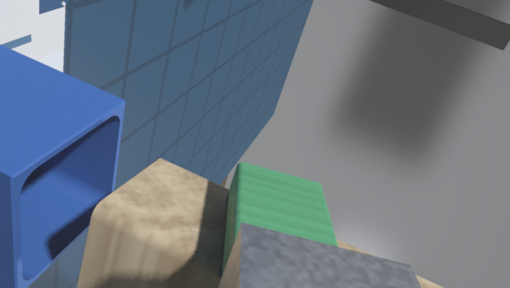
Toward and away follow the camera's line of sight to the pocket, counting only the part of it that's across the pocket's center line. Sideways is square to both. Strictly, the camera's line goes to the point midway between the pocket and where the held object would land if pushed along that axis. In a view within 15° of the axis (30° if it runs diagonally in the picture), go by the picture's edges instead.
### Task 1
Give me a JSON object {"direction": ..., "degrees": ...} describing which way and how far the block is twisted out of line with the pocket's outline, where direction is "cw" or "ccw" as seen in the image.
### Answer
{"direction": "cw", "degrees": 9}
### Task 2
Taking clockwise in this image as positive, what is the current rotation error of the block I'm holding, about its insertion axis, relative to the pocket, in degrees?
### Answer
+9°
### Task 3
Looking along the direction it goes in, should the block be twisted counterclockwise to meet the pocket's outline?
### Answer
Yes.
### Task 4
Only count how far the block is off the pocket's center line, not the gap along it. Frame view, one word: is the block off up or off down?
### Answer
down
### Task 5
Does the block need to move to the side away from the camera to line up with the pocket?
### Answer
No
